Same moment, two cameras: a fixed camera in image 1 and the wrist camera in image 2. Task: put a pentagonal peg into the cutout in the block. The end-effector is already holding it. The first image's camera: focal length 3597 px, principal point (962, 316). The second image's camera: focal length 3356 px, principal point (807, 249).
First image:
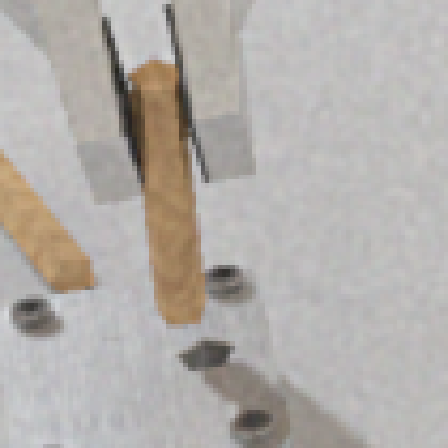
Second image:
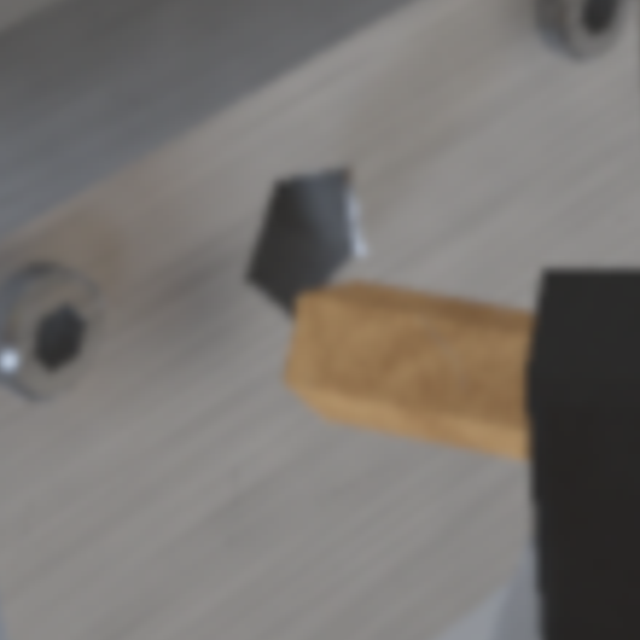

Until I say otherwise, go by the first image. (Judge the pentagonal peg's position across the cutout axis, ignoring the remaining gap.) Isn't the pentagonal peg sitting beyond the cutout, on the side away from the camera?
Yes
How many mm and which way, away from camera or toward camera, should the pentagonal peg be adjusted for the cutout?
4.7 mm toward the camera.
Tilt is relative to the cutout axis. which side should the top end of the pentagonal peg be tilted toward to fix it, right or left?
left
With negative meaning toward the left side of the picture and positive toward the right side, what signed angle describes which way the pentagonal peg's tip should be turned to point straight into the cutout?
+2.8°
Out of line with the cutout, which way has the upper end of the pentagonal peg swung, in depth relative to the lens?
Toward the lens
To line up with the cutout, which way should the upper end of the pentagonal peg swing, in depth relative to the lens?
Away from the lens
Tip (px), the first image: (182, 313)
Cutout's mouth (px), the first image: (206, 354)
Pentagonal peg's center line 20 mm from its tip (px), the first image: (171, 215)
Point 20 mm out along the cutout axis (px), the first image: (187, 244)
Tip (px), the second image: (319, 345)
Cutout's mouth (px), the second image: (307, 241)
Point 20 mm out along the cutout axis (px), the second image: (584, 342)
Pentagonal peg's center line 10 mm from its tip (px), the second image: (476, 375)
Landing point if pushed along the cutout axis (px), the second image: (252, 319)
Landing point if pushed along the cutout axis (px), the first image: (187, 340)
